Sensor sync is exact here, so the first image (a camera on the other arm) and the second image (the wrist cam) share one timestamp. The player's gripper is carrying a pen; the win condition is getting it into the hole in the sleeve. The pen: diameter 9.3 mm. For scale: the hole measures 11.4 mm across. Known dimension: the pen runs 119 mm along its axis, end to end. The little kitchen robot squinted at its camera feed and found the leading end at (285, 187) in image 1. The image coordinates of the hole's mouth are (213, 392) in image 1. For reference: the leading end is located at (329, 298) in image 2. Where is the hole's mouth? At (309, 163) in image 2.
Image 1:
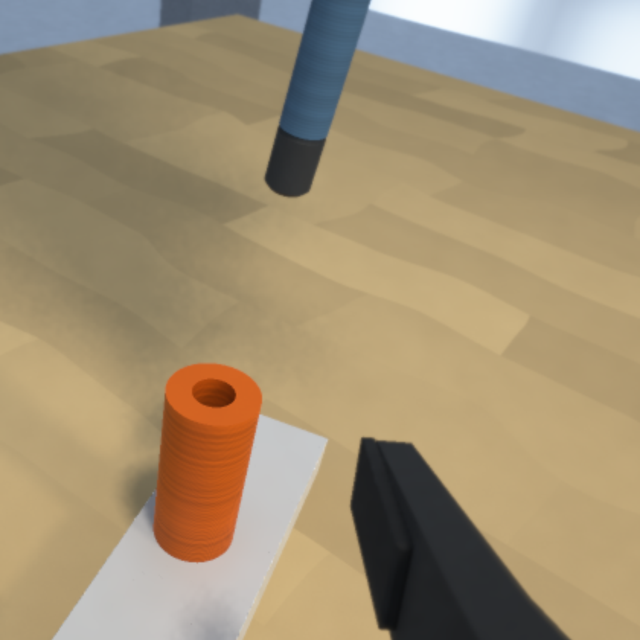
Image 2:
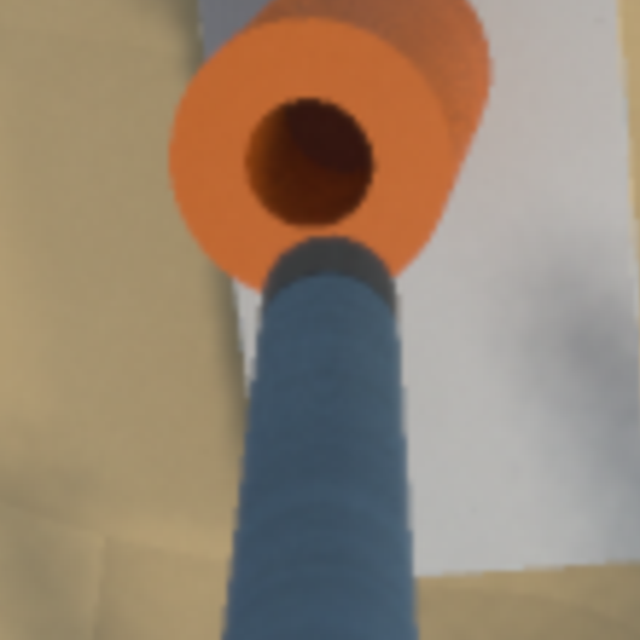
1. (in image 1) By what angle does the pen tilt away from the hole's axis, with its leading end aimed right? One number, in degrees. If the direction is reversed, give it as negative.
-5
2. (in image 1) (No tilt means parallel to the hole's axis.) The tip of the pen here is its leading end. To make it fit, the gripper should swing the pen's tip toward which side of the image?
Right
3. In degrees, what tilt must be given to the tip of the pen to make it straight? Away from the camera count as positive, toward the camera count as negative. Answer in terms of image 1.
-4°
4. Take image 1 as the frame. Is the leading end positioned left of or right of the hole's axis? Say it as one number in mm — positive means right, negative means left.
8.1
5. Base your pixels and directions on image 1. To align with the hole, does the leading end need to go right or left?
left
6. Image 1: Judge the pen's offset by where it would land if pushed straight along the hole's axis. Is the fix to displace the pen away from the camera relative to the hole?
Yes
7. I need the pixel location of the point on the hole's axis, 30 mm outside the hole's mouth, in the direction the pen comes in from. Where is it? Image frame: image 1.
(229, 290)
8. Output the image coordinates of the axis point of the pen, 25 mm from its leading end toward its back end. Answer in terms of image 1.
(325, 53)
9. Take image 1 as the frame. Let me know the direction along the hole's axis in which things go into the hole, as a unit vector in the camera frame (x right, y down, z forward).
[-0.09, 0.74, 0.67]
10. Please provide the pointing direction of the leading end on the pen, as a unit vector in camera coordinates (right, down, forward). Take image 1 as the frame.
[-0.17, 0.68, 0.72]
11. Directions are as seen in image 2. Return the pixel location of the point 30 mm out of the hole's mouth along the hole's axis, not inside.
(261, 232)
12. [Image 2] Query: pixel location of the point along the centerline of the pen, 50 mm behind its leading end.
(322, 539)
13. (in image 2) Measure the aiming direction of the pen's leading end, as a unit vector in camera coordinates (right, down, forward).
[-0.01, -0.42, 0.91]
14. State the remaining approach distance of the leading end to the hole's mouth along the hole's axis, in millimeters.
56.2 mm
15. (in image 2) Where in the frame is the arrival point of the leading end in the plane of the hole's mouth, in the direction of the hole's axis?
(404, 154)
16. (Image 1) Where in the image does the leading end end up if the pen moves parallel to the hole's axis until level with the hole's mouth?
(244, 403)
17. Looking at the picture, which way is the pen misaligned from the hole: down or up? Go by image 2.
Up
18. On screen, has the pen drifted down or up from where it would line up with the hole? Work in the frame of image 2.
Up
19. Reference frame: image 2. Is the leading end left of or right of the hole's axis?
right
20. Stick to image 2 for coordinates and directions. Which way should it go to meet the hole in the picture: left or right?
Left
